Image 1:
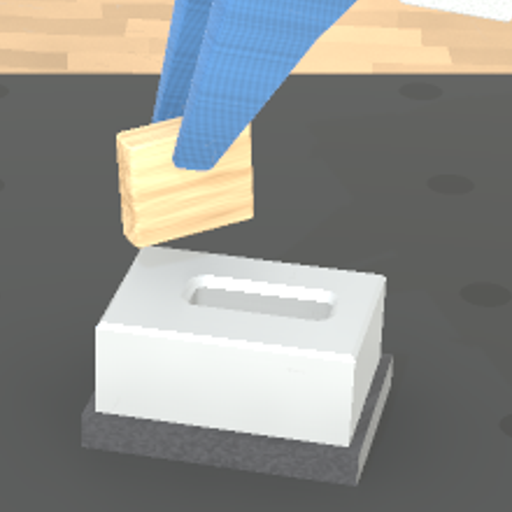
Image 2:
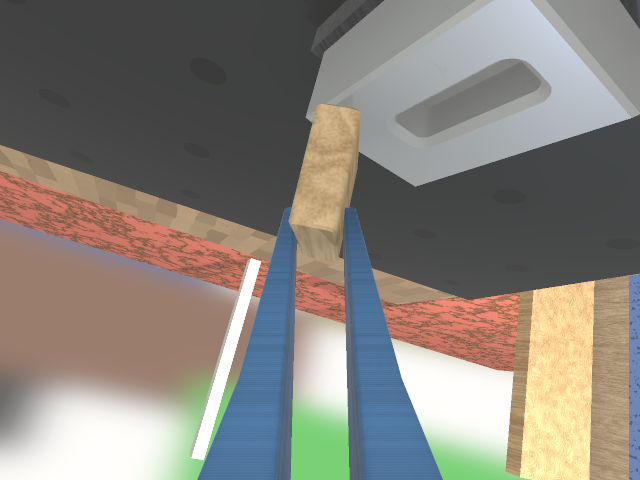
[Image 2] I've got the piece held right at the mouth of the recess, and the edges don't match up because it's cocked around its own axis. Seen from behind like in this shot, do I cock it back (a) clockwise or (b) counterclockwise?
a
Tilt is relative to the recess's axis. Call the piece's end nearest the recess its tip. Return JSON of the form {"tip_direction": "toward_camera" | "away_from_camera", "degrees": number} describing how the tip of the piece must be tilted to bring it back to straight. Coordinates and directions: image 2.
{"tip_direction": "away_from_camera", "degrees": 5}
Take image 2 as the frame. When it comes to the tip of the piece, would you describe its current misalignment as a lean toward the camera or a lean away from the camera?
Toward
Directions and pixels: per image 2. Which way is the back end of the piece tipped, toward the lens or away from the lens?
Away from the lens
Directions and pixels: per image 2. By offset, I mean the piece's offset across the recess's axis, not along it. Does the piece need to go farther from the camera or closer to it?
Closer to the camera, by 5.9 mm.
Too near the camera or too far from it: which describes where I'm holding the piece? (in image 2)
Too far from it.
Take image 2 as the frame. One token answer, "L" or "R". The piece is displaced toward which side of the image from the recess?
L
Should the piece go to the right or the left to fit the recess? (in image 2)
It should go to the right.
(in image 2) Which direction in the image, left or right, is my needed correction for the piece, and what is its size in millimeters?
Right, 22.2 mm
